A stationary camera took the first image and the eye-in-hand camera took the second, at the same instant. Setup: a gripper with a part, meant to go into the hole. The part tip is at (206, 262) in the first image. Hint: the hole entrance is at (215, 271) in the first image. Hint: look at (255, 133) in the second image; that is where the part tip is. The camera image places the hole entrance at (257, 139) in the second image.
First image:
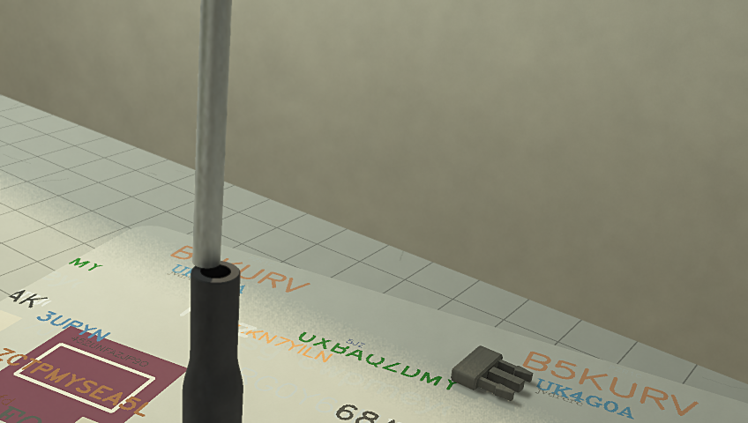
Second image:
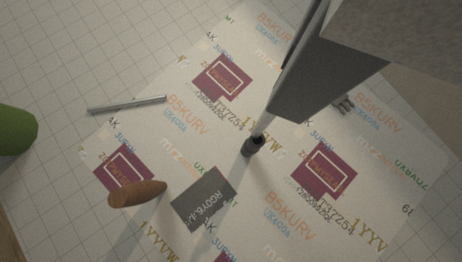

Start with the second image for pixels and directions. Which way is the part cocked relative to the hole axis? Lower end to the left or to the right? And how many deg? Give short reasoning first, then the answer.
Lower end at (255, 133)
50 mm back along its center line: (266, 118)
If it were straight, that would be at (264, 120)
The difference has a component of 1.7 px to the right
At about 1.42 px/mm, that's 1.7 / 1.42 = 1.2 mm
Its tail end leans asin(1.2 / 50) = 1° that way, so its lower end points to the left
=> 1° left
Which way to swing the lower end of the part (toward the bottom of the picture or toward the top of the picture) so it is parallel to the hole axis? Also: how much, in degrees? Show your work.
Lower end at (255, 133)
50 mm back along its center line: (266, 118)
If it were straight, that would be at (264, 120)
The difference has a component of 2.4 px toward the top of the picture
At about 1.38 px/mm, that's 2.4 / 1.38 = 1.7 mm
Its tail end leans asin(1.7 / 50) = 2° that way, so its lower end points toward the bottom of the picture
=> 2° up
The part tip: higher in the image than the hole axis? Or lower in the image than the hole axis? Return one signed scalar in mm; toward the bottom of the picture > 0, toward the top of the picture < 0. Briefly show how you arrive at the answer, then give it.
Lower end at (255, 133), hole at (257, 139)
Gap along the axis ≈ 0.3 mm
Pushed straight in, it lands at (255, 133)
Its miss has a component of 6.3 px toward the top of the picture
Scale that way ≈ 1.03 px/mm
Offset = 6.3 / 1.03 = 6.1 mm
=> -6.1
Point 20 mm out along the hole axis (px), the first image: (217, 214)
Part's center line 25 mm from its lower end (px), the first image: (209, 190)
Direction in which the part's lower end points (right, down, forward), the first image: [-0.10, 0.92, 0.37]
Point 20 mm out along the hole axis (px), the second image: (260, 136)
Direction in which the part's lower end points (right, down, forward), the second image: [-0.03, 0.23, 0.97]
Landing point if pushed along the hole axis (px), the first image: (206, 263)
